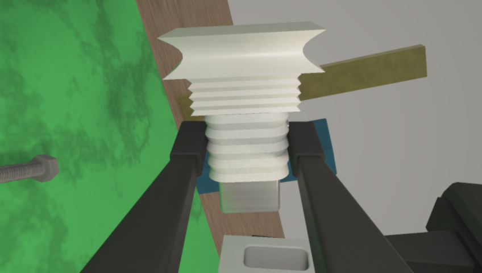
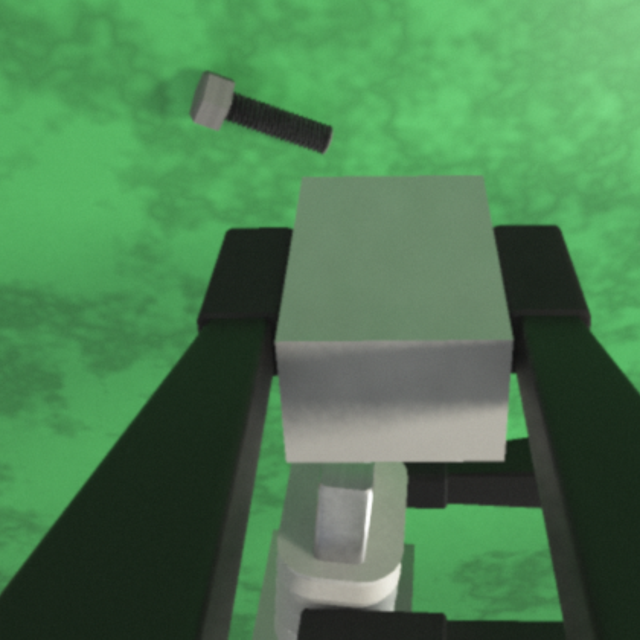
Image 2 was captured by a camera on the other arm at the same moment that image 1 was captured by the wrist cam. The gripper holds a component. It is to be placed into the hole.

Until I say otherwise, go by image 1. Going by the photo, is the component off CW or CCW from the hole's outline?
It's off 3° CCW.

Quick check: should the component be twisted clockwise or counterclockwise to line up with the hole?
clockwise

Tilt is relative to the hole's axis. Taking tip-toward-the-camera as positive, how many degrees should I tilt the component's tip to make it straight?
-6 degrees

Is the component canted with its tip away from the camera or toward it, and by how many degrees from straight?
Tip toward the camera, 6°

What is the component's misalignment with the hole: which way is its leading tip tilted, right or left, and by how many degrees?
Right, 3 degrees

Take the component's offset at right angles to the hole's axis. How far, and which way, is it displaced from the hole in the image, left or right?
10.9 mm left

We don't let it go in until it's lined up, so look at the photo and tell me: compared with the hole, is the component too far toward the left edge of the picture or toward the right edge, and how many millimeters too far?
Toward the left edge, 10.9 mm

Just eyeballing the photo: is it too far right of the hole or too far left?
It's too far left.

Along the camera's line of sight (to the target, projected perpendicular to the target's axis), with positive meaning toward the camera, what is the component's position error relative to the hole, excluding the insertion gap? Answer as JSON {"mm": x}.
{"mm": -4.6}

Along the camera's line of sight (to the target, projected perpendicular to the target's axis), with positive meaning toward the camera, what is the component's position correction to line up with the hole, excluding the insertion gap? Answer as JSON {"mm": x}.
{"mm": 4.6}

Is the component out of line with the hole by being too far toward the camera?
No
